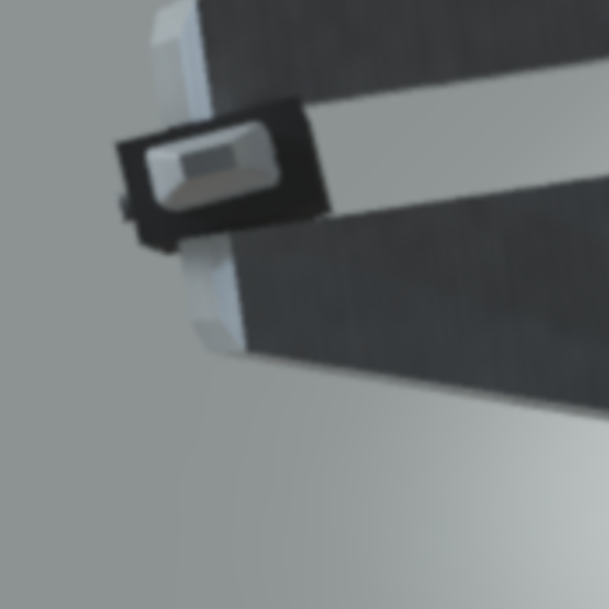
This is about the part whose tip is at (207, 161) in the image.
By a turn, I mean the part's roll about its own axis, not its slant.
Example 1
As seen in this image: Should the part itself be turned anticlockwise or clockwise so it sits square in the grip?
Clockwise
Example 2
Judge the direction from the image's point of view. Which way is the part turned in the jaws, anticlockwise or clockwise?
Anticlockwise
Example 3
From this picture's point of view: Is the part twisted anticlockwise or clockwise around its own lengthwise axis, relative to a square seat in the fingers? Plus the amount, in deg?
Anticlockwise, 6°
